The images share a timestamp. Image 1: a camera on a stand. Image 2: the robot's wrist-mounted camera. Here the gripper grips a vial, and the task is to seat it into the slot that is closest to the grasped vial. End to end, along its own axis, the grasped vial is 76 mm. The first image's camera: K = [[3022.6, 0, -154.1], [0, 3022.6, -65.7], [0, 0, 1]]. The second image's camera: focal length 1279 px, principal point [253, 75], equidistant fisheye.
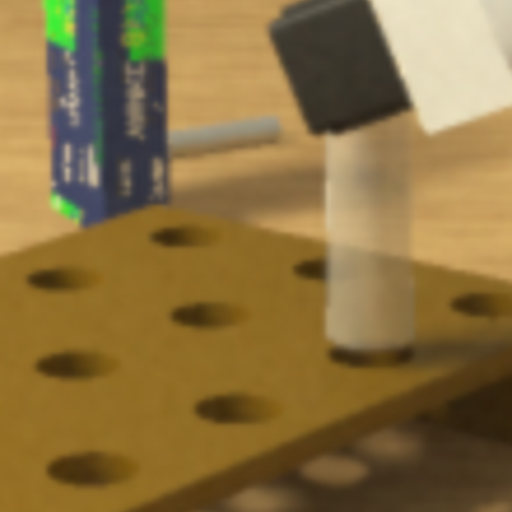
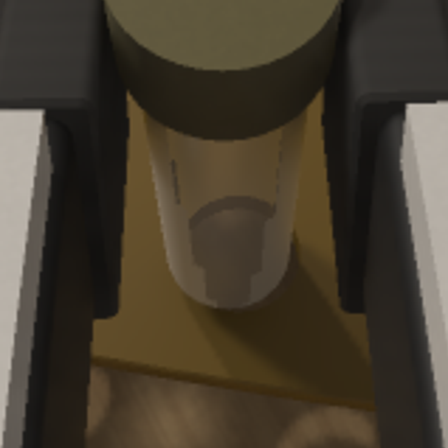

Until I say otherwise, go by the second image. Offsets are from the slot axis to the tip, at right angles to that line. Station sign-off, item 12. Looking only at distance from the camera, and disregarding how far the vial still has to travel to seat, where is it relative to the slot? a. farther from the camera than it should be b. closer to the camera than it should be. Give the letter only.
b
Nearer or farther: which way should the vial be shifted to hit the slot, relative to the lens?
Farther
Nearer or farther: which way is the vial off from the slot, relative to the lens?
Nearer
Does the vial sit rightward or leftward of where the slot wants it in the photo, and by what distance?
Leftward, 1.4 mm
